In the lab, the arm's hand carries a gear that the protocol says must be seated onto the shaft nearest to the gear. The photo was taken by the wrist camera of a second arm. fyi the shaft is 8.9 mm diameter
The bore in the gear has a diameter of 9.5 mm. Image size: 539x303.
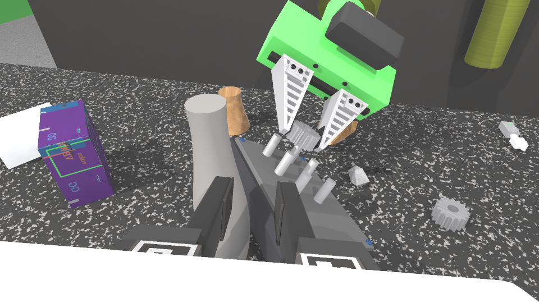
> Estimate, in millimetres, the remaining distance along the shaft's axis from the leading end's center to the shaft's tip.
10 mm
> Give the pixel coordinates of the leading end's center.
[298, 142]
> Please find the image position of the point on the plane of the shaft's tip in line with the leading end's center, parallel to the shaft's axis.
[293, 150]
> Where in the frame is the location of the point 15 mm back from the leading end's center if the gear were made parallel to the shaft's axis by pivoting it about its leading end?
[307, 129]
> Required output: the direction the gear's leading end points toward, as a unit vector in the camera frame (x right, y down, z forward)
[-0.50, 0.79, 0.35]
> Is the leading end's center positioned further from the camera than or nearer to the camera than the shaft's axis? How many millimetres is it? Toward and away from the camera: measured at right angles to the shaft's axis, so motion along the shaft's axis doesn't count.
Hard to tell from this view: probably between 2 mm further and 15 mm further. A closer look or another angle would help.
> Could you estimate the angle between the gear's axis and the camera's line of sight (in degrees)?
74.0 deg
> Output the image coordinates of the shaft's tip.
[291, 153]
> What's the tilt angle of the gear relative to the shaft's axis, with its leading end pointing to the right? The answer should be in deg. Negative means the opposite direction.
0.0
